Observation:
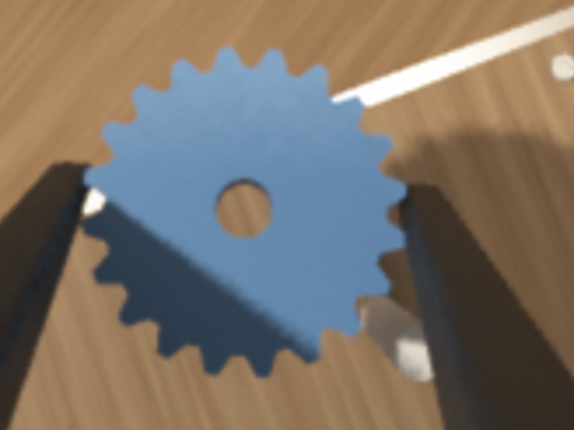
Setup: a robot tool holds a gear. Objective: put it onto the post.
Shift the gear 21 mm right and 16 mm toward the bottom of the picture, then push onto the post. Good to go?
Not yet. Tilt the gear's back end 3° toward the bottom of the picture, pivoting on its leading end. Then make that move, and slide it straight on.
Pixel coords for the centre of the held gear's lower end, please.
(244, 212)
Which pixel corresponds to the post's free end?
(418, 353)
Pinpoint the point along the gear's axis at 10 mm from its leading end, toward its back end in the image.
(244, 208)
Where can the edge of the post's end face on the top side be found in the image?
(418, 326)
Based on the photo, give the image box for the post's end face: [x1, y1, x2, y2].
[392, 326, 445, 381]
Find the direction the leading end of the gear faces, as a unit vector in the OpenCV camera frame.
[-0.02, 0.24, 0.97]
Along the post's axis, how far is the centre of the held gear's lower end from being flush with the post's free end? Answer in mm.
Can't tell exactly from nearly end-on: roughly 0 to 14 mm. A side view would settle it.
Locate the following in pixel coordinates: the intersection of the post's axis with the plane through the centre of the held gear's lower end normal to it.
(420, 355)
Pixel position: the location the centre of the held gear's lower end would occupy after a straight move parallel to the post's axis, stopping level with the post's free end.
(244, 212)
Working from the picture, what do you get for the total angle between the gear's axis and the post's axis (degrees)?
3
